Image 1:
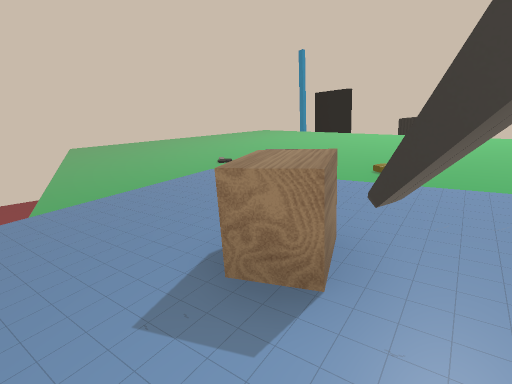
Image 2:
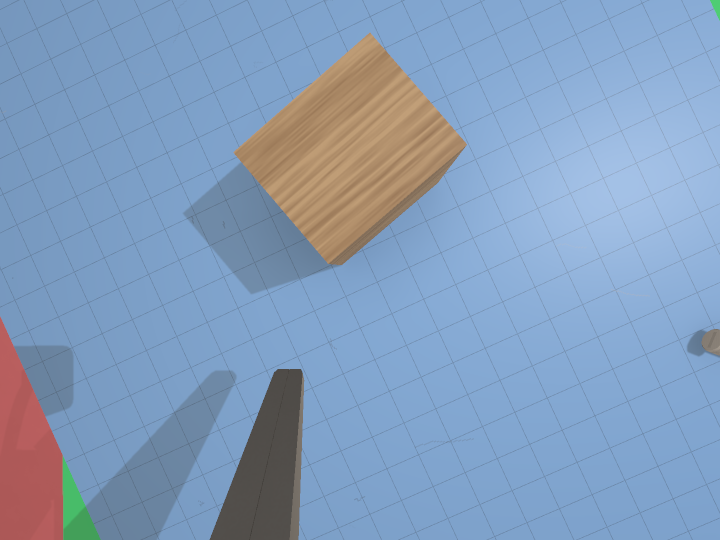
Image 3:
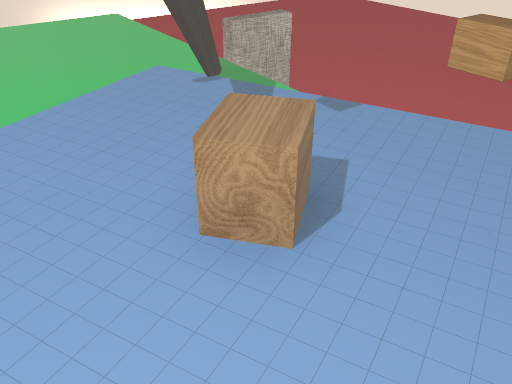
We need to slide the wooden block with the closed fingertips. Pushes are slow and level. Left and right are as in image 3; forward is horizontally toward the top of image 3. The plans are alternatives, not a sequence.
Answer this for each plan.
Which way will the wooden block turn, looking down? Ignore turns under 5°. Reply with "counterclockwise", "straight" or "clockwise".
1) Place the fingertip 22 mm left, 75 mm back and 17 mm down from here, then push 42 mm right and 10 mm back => counterclockwise
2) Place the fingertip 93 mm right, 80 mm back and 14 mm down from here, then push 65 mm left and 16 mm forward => counterclockwise
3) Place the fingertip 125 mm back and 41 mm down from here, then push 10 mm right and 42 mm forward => clockwise
